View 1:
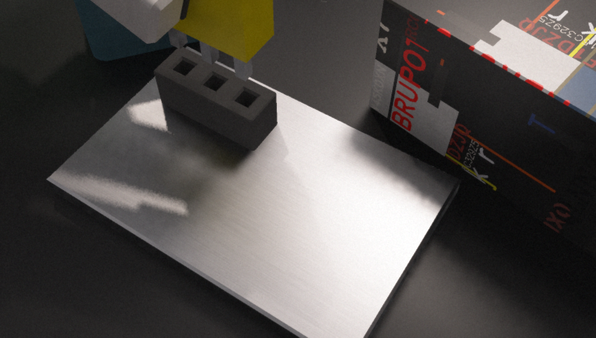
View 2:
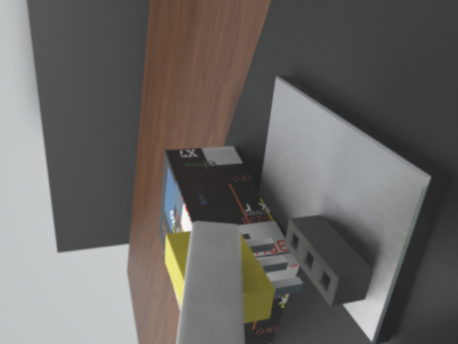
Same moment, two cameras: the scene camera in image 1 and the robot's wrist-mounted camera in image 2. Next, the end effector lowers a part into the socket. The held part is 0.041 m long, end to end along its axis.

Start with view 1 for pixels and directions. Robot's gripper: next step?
It's lined up and straight, so slide it straight in.
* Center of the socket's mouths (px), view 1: [214, 81]
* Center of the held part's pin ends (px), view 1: [210, 58]
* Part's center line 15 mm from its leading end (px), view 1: [205, 19]
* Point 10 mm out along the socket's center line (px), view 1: [210, 58]
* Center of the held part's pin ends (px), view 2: [285, 262]
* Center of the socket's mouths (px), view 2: [308, 259]
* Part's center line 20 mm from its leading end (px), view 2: [235, 270]
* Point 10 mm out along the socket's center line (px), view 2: [284, 263]
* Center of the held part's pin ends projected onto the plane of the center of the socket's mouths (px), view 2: [308, 259]
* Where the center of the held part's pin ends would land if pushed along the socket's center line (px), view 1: [214, 81]
